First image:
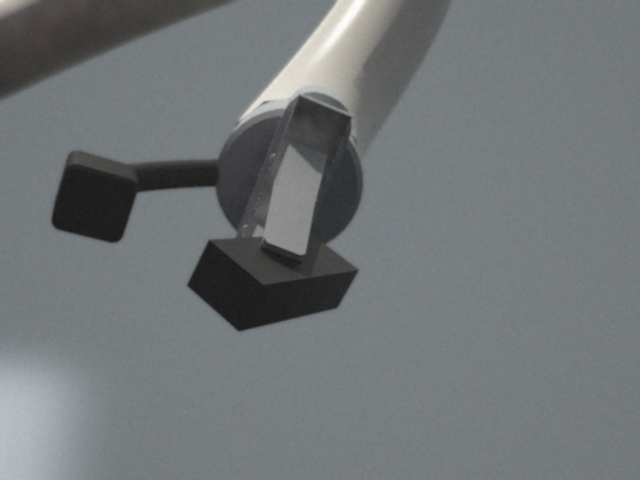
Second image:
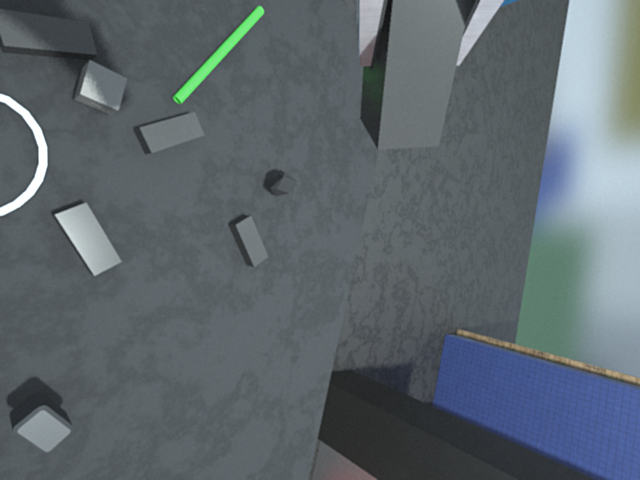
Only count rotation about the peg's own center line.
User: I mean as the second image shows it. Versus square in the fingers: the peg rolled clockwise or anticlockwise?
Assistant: Anticlockwise

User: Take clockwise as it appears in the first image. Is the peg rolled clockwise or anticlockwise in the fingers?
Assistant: Clockwise

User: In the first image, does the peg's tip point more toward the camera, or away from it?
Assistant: Toward
